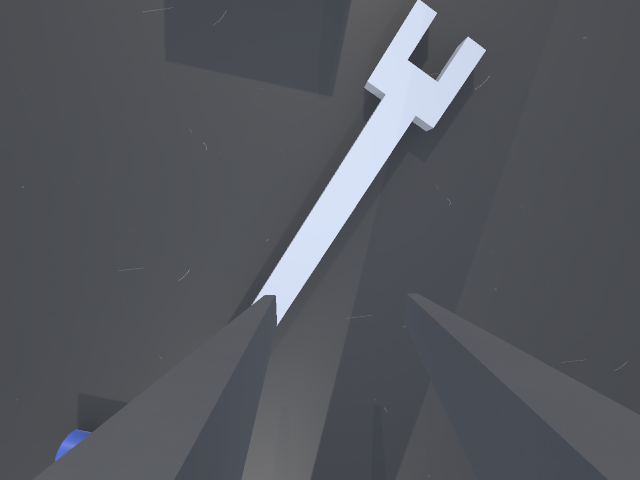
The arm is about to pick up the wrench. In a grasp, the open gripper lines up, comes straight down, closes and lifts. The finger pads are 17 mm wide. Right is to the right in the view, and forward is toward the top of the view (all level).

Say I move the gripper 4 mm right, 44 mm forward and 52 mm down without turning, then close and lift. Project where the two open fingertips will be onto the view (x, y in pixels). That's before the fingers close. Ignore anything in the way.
(292, 211) and (392, 210)

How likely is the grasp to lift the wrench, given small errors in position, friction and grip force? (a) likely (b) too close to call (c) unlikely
c

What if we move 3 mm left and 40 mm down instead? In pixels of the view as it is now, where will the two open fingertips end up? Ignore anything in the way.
(280, 282) and (382, 281)

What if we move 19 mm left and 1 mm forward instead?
(239, 307) and (367, 305)

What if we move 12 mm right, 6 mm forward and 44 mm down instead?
(303, 271) and (404, 270)

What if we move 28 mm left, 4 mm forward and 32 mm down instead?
(236, 281) and (344, 280)

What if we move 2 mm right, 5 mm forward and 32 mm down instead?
(287, 279) and (395, 278)

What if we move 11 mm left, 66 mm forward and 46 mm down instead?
(266, 176) and (372, 175)
